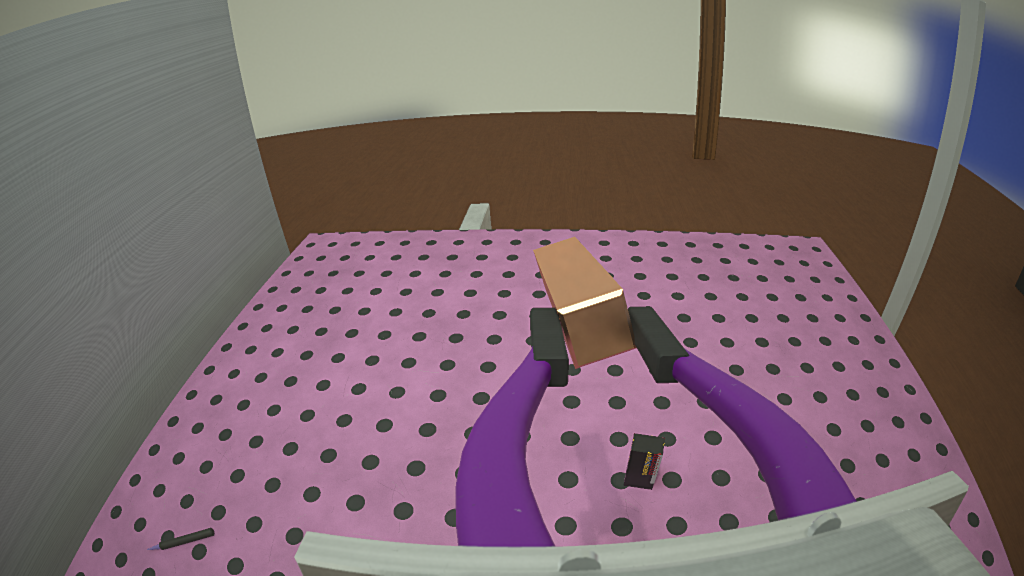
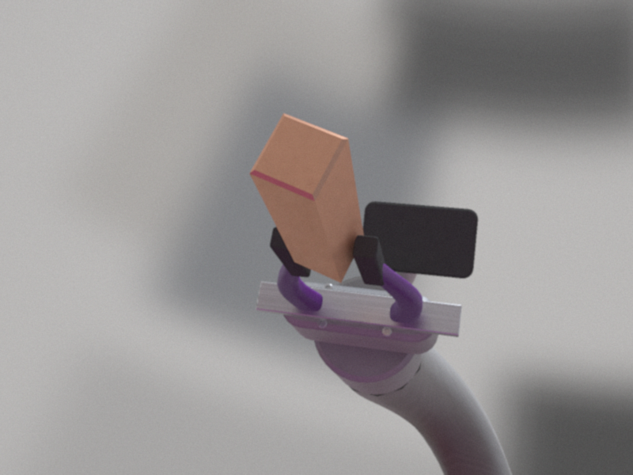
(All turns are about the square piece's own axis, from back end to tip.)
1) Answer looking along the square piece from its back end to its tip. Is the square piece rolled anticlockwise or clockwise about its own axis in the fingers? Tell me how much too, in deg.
anticlockwise, 17 degrees
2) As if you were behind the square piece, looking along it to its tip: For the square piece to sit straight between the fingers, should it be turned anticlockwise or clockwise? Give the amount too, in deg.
clockwise, 17 degrees
